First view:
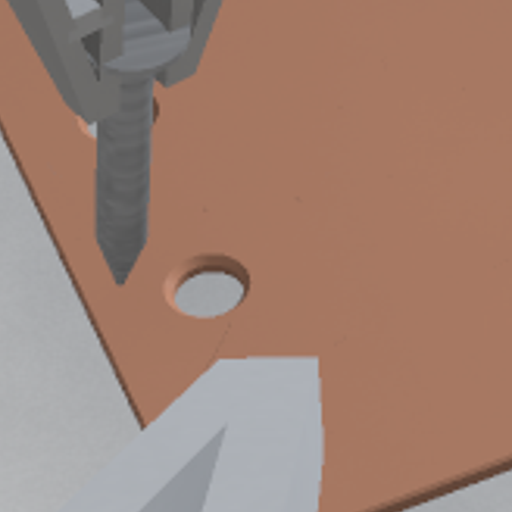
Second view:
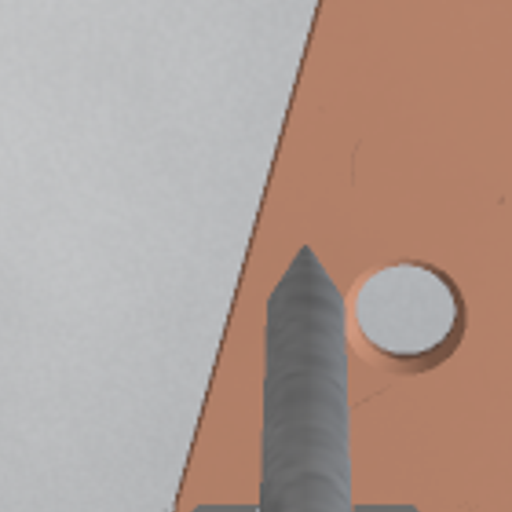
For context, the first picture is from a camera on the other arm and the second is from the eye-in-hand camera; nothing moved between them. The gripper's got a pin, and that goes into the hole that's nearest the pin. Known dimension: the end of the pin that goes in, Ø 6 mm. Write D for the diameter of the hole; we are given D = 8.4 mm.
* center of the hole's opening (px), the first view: (207, 285)
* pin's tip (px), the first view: (120, 283)
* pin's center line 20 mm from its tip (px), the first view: (123, 172)
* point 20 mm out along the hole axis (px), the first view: (183, 165)
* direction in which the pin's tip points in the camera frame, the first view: [-0.16, 0.56, 0.82]
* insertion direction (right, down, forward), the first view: [0.02, 0.61, 0.79]
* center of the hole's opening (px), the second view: (404, 317)
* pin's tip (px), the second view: (305, 250)
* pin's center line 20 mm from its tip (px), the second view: (305, 391)
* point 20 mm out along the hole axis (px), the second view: (392, 422)
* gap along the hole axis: 1 mm
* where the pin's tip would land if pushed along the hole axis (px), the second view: (307, 244)
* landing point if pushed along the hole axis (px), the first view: (122, 291)

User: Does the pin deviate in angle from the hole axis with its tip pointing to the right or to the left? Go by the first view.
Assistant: left

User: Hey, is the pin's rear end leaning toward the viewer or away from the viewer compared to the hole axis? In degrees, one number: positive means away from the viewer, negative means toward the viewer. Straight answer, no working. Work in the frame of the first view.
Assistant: -6

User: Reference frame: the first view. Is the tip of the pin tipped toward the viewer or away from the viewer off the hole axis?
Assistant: away

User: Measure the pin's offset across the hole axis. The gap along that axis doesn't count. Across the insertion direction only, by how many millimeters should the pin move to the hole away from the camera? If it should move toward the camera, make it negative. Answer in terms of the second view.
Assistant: +5 mm

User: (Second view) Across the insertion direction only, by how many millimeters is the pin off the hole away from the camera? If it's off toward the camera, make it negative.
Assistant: -5 mm

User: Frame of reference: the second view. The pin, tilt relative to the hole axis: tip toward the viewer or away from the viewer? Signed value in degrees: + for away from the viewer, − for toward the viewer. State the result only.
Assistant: -9

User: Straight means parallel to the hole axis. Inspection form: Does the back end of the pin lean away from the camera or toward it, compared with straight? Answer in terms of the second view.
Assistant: The back end leans 9° away from the camera.
